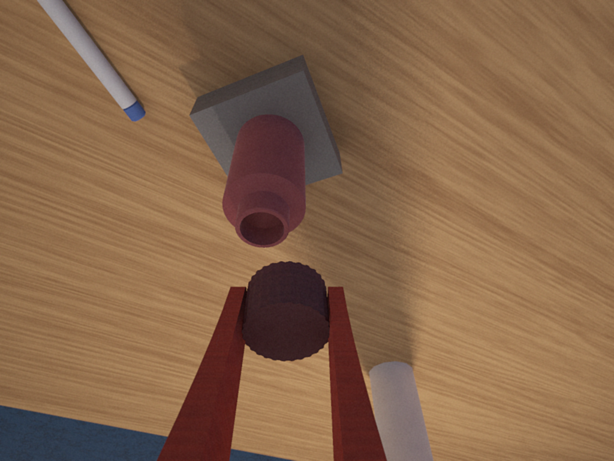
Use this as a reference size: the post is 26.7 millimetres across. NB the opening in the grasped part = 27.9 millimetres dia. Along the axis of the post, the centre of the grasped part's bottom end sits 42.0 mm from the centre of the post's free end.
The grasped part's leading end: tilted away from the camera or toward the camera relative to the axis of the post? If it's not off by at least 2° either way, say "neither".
Away

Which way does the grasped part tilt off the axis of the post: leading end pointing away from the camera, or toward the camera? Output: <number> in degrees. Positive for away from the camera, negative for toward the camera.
7

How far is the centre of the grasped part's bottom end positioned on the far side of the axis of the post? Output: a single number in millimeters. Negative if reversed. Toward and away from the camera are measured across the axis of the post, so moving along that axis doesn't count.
-5

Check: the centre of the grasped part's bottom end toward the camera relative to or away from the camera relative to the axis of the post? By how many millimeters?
Toward, 5 mm

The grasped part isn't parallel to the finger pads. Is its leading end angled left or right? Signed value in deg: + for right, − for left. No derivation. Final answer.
-2
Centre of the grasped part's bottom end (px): x=286, y=291
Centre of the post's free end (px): x=262, y=229
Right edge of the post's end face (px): x=288, y=231
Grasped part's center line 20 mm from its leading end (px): x=286, y=330
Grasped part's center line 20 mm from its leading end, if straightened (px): x=285, y=334
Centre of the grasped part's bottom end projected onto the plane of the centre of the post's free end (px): x=288, y=222
